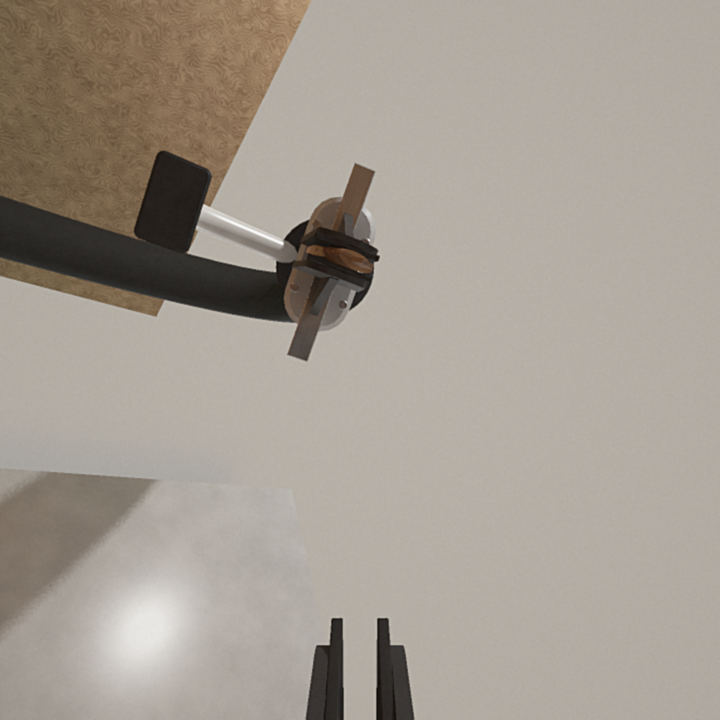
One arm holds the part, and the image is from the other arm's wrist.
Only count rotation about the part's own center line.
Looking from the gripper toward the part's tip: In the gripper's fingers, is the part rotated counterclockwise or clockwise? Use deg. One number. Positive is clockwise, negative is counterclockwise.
-7
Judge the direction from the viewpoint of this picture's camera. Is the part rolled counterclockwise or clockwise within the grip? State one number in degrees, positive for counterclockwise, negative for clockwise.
-7
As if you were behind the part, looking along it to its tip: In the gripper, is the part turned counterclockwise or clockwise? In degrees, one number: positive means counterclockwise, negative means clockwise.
7
